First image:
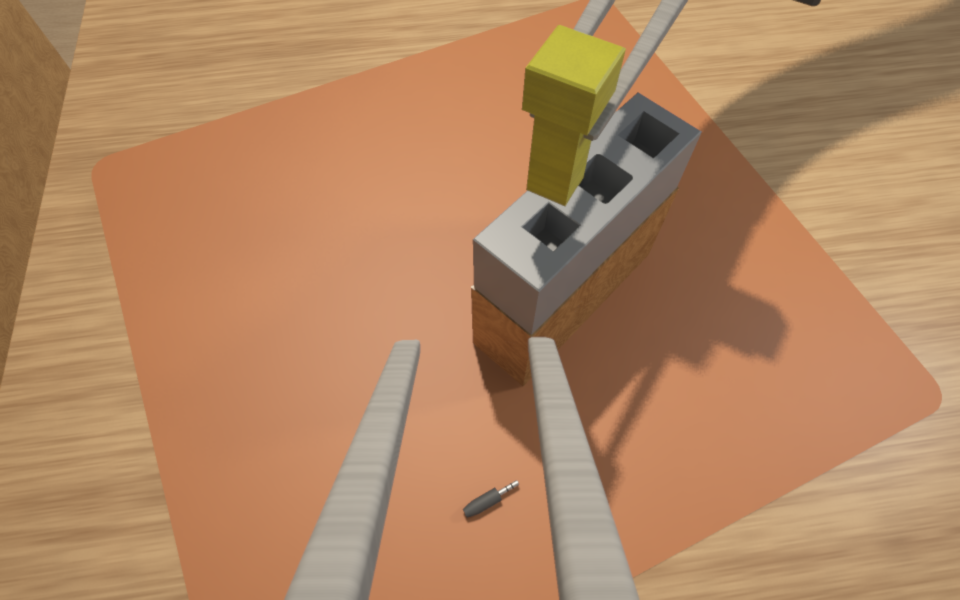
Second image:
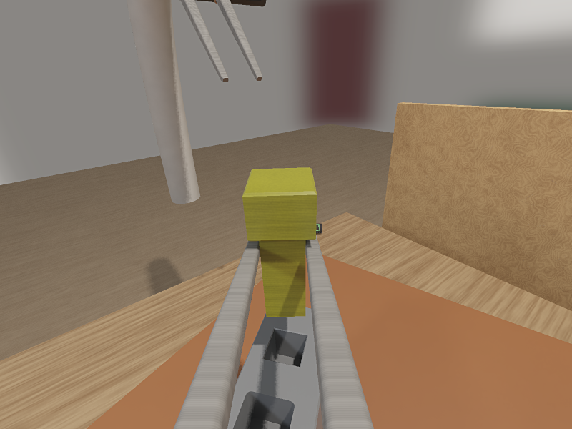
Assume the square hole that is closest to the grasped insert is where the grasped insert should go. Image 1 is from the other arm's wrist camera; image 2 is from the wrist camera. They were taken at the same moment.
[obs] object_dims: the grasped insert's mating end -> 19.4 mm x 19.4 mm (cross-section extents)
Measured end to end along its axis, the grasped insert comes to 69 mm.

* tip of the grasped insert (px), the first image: [554, 183]
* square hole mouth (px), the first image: [551, 225]
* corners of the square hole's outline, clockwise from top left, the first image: [522, 226], [548, 202], [580, 225], [553, 250]
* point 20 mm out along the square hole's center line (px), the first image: [555, 202]
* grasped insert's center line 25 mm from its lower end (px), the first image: [561, 144]
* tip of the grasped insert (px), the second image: [286, 301]
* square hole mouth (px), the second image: [286, 346]
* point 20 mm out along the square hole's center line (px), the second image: [284, 321]
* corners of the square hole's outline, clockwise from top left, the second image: [274, 328], [307, 334], [299, 366], [263, 358]
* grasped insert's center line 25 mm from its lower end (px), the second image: [284, 264]
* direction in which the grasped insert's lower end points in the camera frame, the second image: [0.03, 0.87, 0.49]
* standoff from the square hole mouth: 33.6 mm
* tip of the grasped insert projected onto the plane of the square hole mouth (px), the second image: [288, 345]
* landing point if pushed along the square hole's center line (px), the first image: [547, 225]

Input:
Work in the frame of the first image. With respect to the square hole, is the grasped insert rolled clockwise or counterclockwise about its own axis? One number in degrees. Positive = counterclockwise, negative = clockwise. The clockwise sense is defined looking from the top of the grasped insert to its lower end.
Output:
14

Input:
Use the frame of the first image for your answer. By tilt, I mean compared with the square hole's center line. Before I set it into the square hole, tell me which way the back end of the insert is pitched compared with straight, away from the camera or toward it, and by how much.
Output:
Away from the camera by 3°

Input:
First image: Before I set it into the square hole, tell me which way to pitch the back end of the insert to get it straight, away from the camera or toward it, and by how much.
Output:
Toward the camera by 3°
